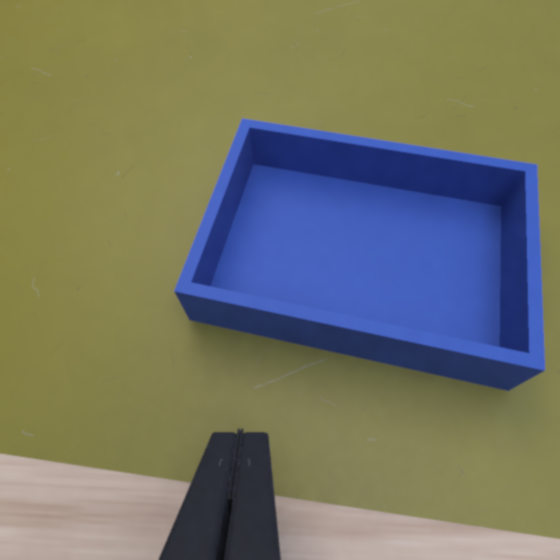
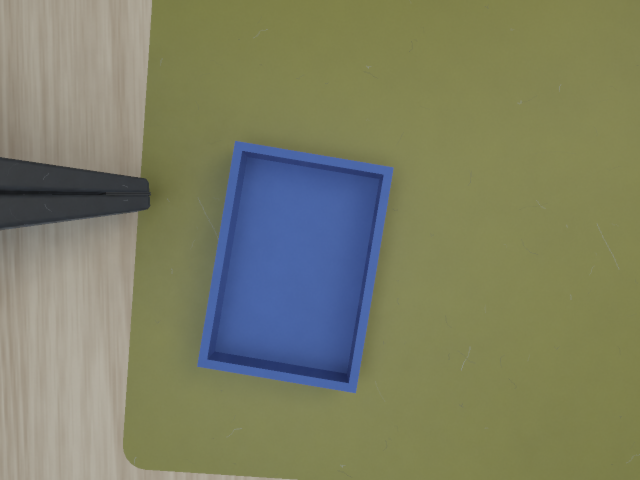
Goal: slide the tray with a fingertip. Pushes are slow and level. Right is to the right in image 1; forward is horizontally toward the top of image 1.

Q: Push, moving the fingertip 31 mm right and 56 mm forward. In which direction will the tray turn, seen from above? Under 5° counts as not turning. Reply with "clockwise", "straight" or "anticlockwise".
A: straight
